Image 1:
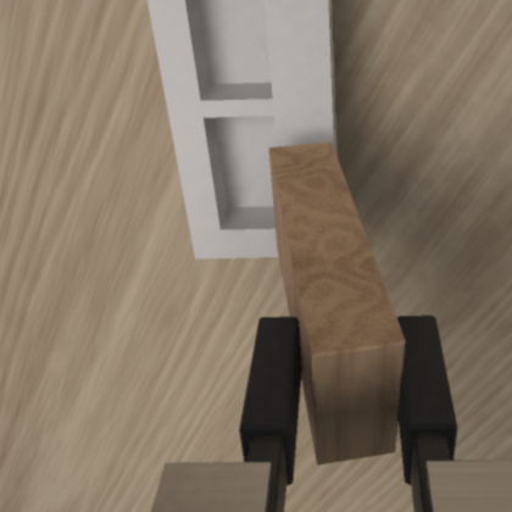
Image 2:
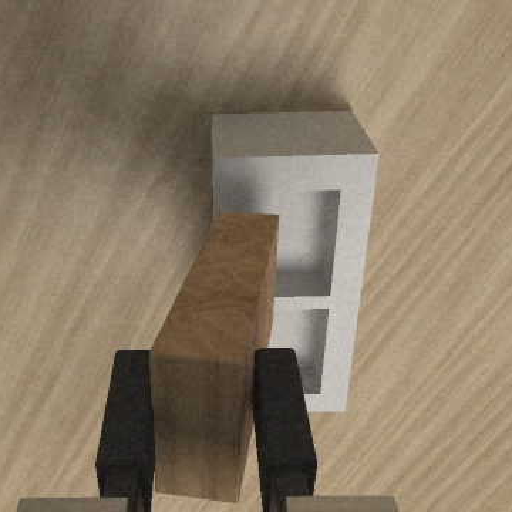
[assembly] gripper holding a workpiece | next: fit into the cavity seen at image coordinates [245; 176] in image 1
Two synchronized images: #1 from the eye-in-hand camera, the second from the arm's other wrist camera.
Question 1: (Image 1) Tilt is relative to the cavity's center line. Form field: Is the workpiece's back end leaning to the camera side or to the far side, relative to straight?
The back end leans 3° to the far side.

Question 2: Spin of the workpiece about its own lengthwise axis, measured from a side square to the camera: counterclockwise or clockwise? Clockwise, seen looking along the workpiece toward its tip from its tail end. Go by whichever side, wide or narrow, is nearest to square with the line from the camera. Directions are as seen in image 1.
Clockwise

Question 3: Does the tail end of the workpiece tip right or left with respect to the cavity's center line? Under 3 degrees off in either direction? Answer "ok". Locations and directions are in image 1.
Right

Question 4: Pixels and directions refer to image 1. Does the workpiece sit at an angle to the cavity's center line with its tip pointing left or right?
Left
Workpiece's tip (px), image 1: [302, 196]
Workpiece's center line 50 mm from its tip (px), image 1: [337, 331]
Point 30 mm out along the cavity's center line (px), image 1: [229, 230]
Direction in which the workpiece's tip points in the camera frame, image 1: [-0.18, -0.63, 0.75]
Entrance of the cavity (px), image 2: [302, 246]
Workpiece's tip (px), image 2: [247, 266]
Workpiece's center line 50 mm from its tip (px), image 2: [215, 370]
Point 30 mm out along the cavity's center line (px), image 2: [318, 306]
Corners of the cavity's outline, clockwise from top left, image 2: [271, 191], [341, 189], [330, 296], [267, 297]
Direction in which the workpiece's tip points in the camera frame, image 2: [0.19, -0.47, 0.86]
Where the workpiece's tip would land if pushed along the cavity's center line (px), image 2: [244, 245]
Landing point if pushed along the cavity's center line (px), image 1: [304, 177]

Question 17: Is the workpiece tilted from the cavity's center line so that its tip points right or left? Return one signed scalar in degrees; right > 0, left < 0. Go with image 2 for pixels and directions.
9

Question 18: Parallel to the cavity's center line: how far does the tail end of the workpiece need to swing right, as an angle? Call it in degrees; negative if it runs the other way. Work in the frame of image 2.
9

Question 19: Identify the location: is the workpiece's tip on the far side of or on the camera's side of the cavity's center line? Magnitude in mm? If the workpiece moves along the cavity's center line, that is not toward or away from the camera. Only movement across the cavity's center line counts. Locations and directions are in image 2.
Camera's side, 4.0 mm

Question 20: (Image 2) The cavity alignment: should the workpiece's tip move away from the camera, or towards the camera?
Away
